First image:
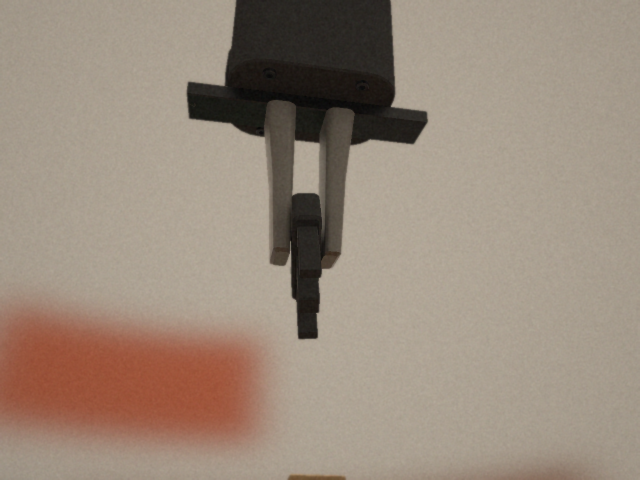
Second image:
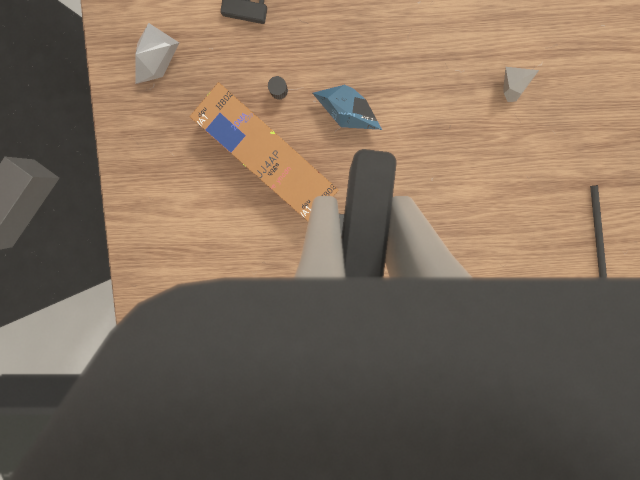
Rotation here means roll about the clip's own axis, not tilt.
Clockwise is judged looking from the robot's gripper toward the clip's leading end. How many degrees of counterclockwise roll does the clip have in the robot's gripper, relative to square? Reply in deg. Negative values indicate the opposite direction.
-7
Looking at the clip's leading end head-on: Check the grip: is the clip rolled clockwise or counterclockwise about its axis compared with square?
counterclockwise
